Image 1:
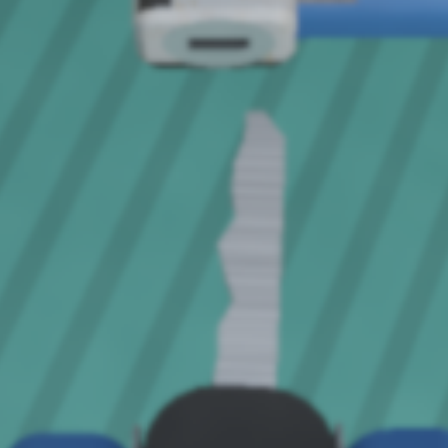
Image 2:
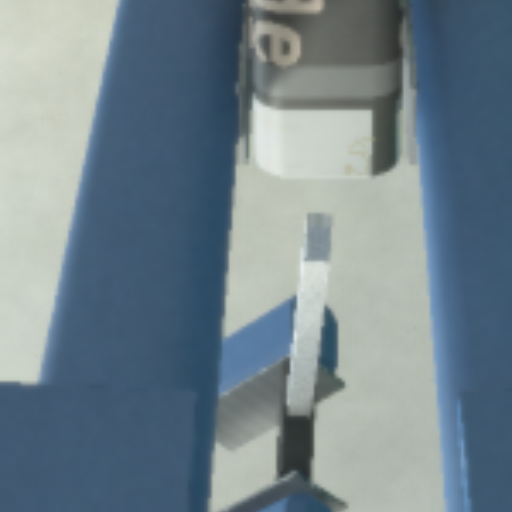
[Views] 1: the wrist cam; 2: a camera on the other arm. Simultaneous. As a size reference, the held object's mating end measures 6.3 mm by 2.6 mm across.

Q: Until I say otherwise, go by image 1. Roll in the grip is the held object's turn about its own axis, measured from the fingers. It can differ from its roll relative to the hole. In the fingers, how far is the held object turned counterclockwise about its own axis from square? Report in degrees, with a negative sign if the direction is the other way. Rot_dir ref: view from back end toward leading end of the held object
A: 0
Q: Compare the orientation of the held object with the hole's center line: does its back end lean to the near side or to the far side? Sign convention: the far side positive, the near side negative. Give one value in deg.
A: -5
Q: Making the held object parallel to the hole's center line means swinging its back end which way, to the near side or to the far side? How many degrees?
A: 5° to the far side
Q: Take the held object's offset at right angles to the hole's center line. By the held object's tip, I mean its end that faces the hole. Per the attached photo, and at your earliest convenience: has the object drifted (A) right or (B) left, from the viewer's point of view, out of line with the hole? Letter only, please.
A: A
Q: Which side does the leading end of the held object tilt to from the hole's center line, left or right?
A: Right
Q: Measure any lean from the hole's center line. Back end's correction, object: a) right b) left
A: a
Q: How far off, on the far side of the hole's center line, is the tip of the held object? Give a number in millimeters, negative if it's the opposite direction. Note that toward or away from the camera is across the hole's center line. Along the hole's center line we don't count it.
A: -0.3
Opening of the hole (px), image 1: (219, 43)
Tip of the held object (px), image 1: (255, 117)
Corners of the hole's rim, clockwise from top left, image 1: (187, 38), (250, 37), (250, 49), (188, 49)
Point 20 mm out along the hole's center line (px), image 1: (220, 219)
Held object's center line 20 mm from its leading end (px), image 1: (247, 296)
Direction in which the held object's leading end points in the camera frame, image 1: [0.05, -0.90, 0.43]
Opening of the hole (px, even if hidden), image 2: (322, 131)
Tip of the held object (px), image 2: (319, 219)
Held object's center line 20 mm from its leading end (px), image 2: (305, 341)
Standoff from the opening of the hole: 8.8 mm
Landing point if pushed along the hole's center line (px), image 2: (319, 155)
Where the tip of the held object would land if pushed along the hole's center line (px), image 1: (254, 42)
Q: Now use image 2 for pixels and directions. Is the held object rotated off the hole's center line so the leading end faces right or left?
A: Right
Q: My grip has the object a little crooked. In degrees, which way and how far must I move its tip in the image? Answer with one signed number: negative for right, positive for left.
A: 5°
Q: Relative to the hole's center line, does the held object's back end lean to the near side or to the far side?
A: Far side
